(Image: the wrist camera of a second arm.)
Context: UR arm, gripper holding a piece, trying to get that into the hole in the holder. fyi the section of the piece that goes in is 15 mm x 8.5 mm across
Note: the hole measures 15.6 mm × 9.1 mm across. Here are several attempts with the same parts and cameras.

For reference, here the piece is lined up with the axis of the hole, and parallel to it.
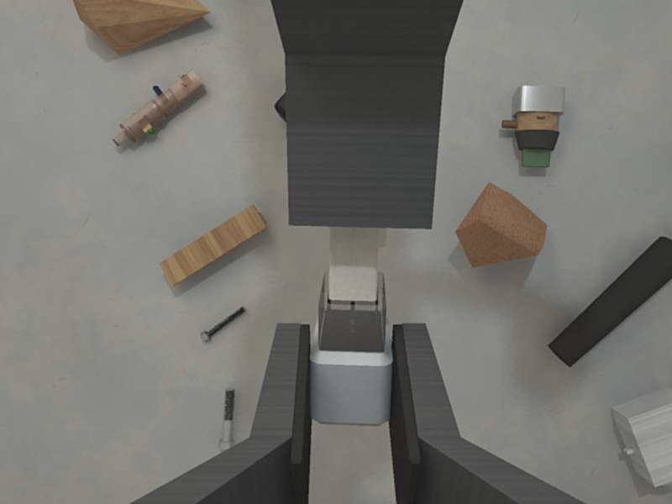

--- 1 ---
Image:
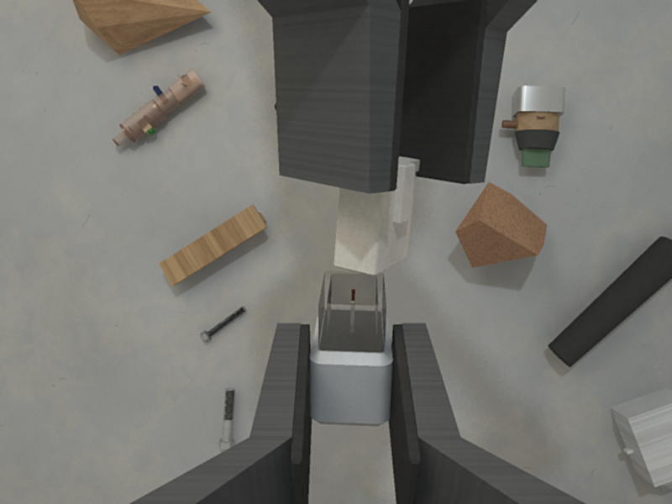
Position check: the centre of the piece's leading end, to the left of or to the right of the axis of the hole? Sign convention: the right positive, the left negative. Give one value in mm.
3.3

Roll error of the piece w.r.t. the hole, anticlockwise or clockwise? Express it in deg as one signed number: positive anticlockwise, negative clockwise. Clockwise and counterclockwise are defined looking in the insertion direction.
-26

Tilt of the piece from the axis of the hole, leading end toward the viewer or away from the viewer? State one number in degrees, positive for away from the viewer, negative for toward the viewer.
-2
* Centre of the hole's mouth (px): (353, 288)
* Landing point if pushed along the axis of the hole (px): (370, 289)
